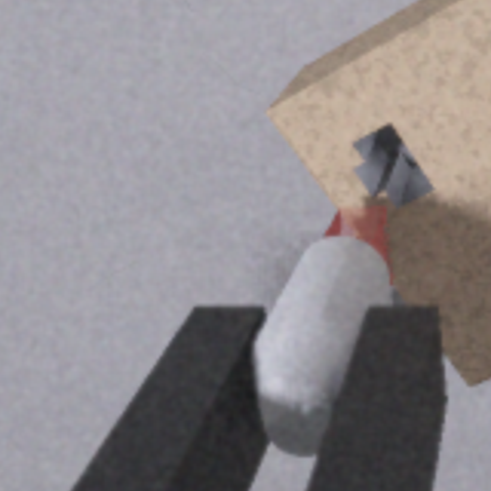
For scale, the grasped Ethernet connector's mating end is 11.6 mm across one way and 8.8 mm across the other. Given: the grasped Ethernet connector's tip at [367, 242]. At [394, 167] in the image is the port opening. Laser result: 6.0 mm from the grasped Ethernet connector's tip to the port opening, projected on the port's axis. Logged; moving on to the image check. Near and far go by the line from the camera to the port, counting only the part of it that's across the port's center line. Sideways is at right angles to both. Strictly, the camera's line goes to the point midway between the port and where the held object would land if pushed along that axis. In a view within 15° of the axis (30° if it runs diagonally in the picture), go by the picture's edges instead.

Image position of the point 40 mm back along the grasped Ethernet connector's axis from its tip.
[301, 408]

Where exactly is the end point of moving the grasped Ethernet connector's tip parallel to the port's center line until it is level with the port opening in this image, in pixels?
[375, 223]

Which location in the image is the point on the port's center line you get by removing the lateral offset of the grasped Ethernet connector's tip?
[387, 184]

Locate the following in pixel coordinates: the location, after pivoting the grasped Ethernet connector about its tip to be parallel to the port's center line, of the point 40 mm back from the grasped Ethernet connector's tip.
[296, 426]

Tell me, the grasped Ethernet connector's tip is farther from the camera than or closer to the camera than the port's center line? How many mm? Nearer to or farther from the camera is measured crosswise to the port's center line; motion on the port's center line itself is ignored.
farther, 10.1 mm

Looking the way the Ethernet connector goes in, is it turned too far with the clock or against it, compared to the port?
With it

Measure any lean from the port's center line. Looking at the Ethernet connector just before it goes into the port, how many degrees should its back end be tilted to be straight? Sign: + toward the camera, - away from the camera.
-4°

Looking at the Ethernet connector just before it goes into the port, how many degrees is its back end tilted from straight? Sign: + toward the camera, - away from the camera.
+4°
